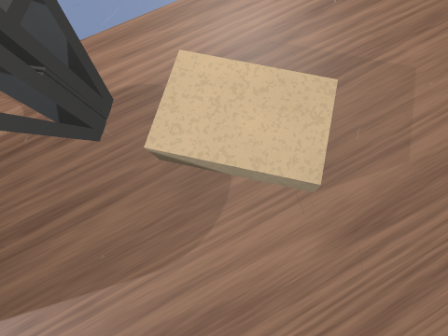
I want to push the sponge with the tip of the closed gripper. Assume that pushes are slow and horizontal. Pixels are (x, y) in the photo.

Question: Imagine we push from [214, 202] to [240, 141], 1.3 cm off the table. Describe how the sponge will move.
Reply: It slides along with almost no turn.

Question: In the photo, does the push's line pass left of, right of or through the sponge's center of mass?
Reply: Through it

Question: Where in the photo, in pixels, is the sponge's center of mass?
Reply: [246, 120]

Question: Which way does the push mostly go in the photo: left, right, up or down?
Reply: up
